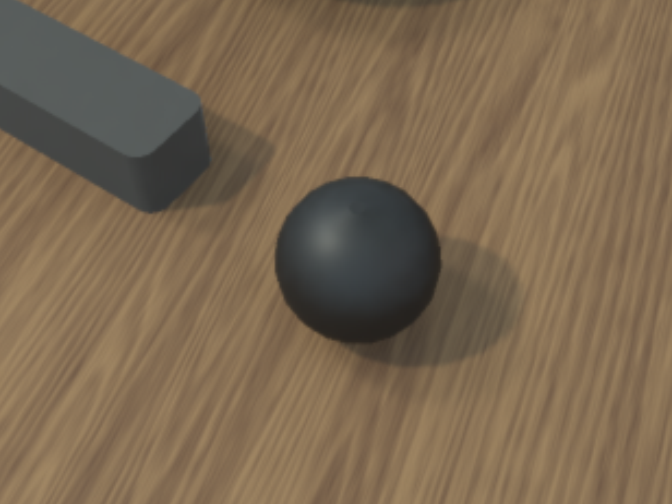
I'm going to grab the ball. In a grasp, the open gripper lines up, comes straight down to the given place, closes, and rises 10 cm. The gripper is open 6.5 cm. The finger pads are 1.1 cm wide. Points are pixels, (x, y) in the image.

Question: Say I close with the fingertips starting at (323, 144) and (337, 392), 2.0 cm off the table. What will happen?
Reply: It's held firmly, and lifts cleanly.
